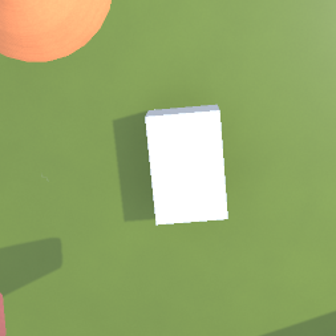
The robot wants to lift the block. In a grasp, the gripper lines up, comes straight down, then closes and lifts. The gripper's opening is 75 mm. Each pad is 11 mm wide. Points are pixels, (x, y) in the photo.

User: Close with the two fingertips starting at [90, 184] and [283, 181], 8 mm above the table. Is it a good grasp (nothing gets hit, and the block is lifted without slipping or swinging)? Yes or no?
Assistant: Yes
